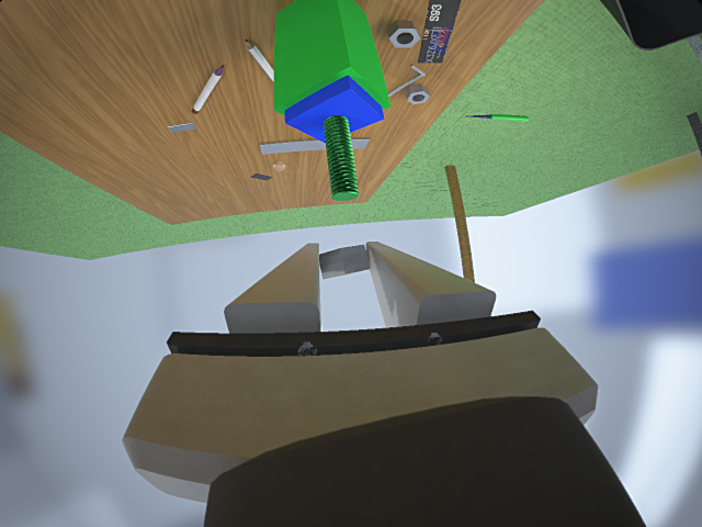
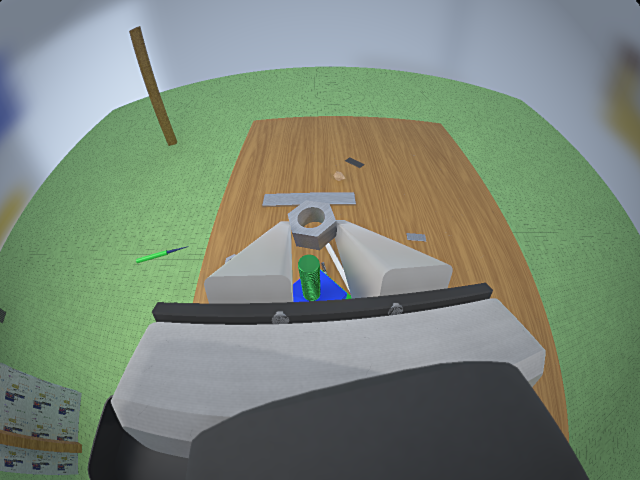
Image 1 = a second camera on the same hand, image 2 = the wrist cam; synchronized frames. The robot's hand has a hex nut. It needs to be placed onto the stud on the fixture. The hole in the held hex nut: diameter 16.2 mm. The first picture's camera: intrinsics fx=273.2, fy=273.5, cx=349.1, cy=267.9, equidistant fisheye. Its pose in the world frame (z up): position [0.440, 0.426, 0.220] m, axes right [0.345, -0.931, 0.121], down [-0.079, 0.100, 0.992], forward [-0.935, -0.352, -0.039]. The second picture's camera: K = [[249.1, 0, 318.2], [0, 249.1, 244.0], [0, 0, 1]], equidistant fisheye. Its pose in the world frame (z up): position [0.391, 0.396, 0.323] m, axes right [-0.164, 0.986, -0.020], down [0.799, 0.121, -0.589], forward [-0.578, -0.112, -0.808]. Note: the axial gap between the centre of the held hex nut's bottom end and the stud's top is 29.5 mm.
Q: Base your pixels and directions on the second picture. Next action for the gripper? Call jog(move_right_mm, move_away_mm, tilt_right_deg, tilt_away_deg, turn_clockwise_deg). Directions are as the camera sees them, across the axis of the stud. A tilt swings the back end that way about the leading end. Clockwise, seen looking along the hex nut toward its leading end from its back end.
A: jog(-5.2, -4.0, 5, 0, 0)

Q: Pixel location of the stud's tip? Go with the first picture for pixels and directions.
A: [345, 197]

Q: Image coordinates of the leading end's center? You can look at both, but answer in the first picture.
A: [341, 250]

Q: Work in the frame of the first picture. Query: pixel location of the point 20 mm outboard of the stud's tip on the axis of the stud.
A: [349, 231]

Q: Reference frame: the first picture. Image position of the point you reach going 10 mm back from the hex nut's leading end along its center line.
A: [345, 268]

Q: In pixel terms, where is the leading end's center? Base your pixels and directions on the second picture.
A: [314, 231]

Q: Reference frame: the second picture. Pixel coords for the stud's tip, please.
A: [308, 263]

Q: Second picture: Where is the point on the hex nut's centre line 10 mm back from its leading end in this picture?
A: [312, 221]

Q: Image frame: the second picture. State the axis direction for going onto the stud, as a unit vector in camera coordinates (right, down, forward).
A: [0.02, 0.59, 0.81]

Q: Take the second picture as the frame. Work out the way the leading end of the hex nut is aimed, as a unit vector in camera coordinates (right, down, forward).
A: [0.11, 0.58, 0.81]

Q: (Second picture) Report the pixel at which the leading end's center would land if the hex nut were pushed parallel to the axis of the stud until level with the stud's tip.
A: [315, 257]

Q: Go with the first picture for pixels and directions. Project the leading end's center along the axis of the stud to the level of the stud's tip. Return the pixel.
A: [335, 200]
